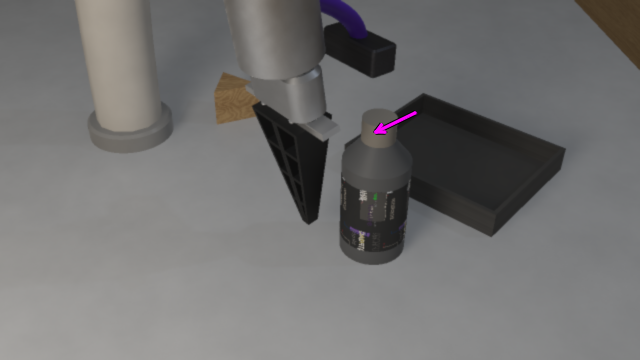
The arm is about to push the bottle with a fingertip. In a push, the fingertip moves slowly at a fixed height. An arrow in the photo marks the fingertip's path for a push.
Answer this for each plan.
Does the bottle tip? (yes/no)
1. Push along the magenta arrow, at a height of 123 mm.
yes
